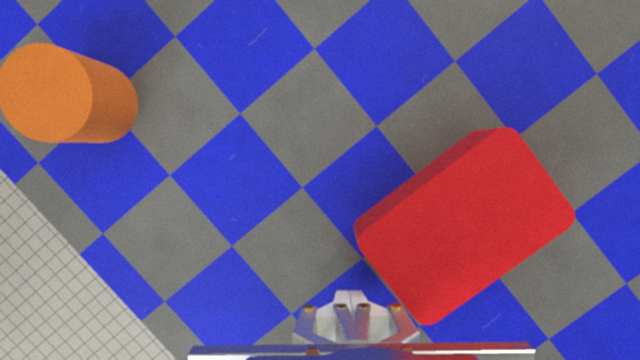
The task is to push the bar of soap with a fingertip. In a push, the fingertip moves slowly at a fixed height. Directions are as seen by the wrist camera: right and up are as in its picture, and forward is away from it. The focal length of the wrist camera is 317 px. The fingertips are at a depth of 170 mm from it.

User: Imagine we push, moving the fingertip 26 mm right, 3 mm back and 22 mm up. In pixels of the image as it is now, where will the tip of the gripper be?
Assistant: (398, 265)

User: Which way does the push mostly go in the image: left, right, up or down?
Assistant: right

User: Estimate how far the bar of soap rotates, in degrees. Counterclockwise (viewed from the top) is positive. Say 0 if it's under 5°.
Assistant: 0

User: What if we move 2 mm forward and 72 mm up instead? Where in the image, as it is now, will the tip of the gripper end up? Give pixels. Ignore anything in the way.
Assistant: (348, 171)

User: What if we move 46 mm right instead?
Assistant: (435, 305)

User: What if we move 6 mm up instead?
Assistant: (349, 294)
